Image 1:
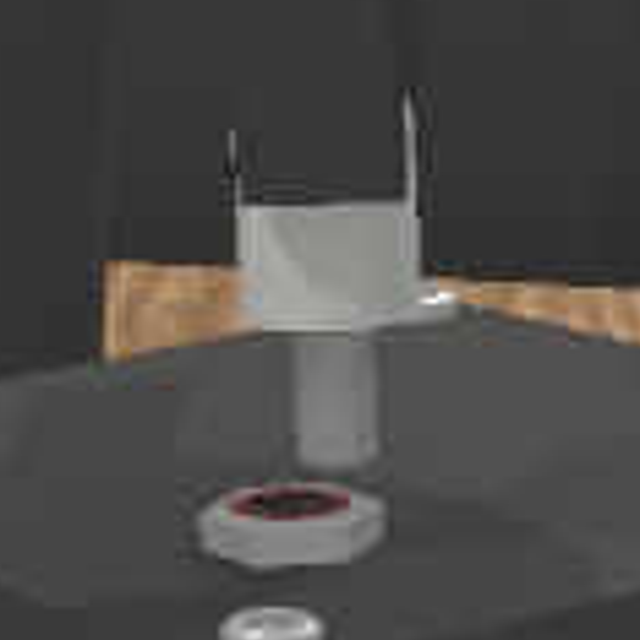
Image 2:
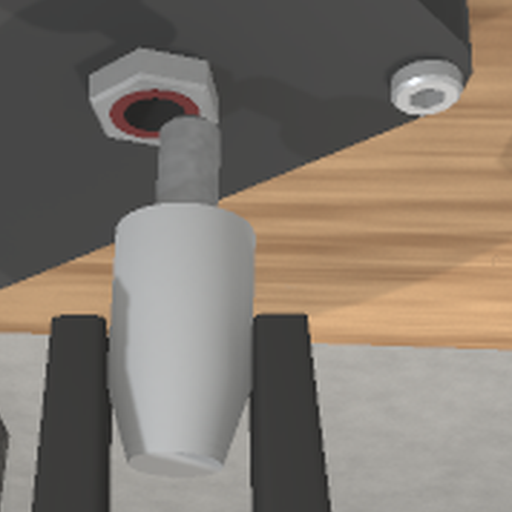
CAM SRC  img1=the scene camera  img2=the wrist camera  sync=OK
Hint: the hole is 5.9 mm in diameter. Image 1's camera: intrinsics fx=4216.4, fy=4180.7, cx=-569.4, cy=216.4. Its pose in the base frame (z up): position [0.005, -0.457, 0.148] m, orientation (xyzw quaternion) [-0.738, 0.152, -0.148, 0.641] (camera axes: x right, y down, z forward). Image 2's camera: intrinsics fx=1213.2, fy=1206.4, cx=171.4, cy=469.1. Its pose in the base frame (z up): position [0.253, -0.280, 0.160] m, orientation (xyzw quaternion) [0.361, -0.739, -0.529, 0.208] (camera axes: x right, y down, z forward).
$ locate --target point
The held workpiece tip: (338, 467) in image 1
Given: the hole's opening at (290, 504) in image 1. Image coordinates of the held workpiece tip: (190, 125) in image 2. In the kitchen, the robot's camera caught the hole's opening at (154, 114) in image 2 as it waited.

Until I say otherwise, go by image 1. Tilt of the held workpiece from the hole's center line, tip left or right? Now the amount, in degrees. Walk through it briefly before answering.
Tip at (338, 467)
10 mm back along its center line: (332, 330)
If it were straight, that would be at (331, 331)
The difference has a component of 0.4 px right
At about 14.51 px/mm, that's 0.4 / 14.51 = 0.0 mm
Its rear end leans asin(0.0 / 10) = 0° that way
So: 0 deg
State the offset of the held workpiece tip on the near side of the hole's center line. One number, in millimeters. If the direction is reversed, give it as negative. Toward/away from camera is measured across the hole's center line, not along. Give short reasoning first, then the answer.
Image 1: tip at (338, 467), hole at (290, 504)
Image 2: tip at (190, 125), hole at (154, 114)
Let g be the gap along the axis, d the offset away from image 1's camera, and s the offset to the right in image 1
s ≈ 3.5 mm
In image 1 it looks 2.5 mm out along the axis: 0.96 g + 0.26 d = 2.5
In image 2 it looks 3.2 mm across the axis (right is positive): -0.99 d - 0.11 s = 3.2
Solving: g = 3.6 mm, d = -3.6 mm
So: 3.6
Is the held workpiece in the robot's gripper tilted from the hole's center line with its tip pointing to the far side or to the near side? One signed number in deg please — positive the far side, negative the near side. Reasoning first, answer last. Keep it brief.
Tip at (338, 467)
10 mm back along its center line: (332, 330)
If it were straight, that would be at (331, 331)
The difference has a component of 1.6 px to the far side
At about 3.17 px/mm, that's 1.6 / 3.17 = 0.5 mm
Its rear end leans asin(0.5 / 10) = 3° that way, so its tip points to the near side
So: -3
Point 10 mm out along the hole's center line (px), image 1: (283, 370)
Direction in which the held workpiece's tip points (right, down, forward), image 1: [0.08, 0.99, 0.14]
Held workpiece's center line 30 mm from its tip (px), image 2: (176, 440)
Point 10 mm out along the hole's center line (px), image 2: (155, 210)
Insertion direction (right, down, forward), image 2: [-0.01, -0.96, 0.26]
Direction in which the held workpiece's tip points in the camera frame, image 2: [0.04, -0.96, 0.26]
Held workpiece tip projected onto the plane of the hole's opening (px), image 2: (190, 91)
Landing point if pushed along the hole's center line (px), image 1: (341, 515)
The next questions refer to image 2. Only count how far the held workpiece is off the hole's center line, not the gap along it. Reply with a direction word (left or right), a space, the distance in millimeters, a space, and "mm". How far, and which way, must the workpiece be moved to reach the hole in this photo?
left 3.3 mm
